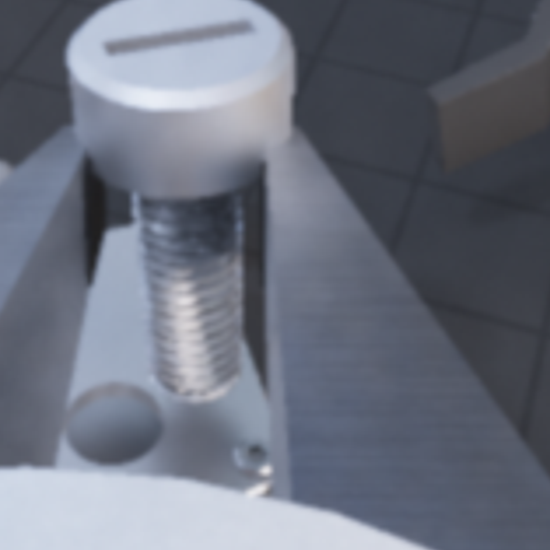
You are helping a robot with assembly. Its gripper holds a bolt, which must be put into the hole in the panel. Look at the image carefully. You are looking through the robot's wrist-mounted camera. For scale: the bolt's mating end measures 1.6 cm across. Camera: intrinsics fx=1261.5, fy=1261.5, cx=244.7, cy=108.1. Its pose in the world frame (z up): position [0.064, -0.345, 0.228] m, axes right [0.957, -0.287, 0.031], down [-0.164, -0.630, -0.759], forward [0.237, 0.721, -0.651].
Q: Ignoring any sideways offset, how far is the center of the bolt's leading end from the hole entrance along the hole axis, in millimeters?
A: 10.0 mm
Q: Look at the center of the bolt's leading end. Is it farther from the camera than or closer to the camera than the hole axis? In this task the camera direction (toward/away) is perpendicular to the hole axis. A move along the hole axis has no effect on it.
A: farther
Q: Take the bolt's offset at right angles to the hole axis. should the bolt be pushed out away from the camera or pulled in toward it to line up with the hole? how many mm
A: pulled in toward the camera, 2.6 mm
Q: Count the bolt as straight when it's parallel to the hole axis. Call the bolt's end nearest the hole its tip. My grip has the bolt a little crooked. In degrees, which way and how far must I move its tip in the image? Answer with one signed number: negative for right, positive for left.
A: 2°
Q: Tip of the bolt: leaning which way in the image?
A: Right
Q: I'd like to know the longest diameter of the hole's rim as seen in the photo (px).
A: 101
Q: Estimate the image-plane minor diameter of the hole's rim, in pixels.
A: 83
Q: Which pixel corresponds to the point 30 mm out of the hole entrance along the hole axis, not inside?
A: [106, 303]
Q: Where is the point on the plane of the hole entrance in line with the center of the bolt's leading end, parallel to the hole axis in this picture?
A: [195, 406]
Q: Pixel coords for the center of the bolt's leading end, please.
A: [195, 368]
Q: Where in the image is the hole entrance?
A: [113, 422]
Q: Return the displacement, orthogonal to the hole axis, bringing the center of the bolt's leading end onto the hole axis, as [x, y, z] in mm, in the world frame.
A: [-13.8, 0.3, 0.0]
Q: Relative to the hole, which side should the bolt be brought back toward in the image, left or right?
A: Left
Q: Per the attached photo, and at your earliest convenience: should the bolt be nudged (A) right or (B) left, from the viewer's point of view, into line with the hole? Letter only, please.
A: B
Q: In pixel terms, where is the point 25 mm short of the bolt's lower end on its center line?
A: [189, 250]
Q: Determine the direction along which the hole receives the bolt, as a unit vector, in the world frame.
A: [0.00, 0.00, -1.00]
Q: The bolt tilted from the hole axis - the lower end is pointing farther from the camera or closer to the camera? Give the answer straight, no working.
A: closer
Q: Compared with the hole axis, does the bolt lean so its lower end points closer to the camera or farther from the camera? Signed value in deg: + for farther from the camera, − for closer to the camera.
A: -7
